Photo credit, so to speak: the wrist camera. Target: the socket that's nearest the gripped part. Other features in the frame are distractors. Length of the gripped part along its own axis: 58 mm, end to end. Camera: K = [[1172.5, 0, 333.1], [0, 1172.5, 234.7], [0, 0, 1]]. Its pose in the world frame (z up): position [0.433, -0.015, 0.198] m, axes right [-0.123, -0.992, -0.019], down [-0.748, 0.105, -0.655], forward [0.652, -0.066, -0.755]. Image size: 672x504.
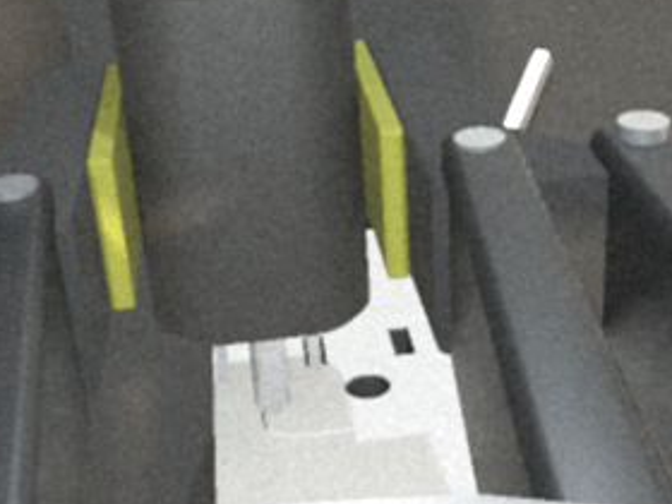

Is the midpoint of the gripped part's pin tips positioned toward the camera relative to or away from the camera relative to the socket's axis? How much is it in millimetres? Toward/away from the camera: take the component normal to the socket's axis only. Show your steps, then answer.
Tip at [271, 383], socket at [362, 364]
Gap along the axis ≈ 1.3 mm
Pushed straight in, it lands at [272, 391]
Its miss has a component of 19.3 px toward the camera
Scale that way ≈ 3.83 px/mm
Offset = 19.3 / 3.83 = 5.0 mm
=> 5.0 mm toward

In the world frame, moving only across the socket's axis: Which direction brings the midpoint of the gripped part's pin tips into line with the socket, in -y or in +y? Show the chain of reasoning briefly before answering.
Move right ≈ 12.8 mm, along [-0.04, -1.00, 0.02]
Move away from the camera ≈ 5.0 mm, along [0.91, -0.05, -0.41]
y: 12.8 × -1.0 + 5.0 × -0.05 = -13.0 mm
=> -y

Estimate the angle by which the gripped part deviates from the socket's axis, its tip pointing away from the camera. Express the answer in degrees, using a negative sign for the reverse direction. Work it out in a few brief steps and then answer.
If it were straight, the gripped part would be seen about 58° from end-on
It's seen about 60° from end-on
Its tail end leans 60 - 58 = 2° away from the camera, so its tip points toward the camera
=> -2

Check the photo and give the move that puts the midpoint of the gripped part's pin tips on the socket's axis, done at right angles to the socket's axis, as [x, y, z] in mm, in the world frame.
[4.0, -13.1, -1.8]

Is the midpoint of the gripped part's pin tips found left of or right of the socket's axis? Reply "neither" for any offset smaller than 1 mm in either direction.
Left

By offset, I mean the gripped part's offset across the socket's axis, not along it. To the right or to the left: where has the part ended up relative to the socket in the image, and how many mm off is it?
To the left, 12.8 mm

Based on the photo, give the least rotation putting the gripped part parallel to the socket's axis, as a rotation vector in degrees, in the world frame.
[0, -2, 0]

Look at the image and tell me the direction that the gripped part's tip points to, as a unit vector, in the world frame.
[-0.44, 0.00, -0.90]

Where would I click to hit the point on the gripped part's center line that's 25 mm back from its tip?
[253, 213]

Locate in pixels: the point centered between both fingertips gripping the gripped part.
[243, 117]

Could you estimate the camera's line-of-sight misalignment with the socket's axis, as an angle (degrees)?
59

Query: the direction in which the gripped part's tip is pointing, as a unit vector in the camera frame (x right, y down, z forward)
[0.07, 0.92, 0.39]

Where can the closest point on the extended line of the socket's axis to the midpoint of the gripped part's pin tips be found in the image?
[362, 356]

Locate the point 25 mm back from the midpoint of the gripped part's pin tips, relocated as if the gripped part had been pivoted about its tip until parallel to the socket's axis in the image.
[253, 216]

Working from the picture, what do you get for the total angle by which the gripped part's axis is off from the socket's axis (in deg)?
2
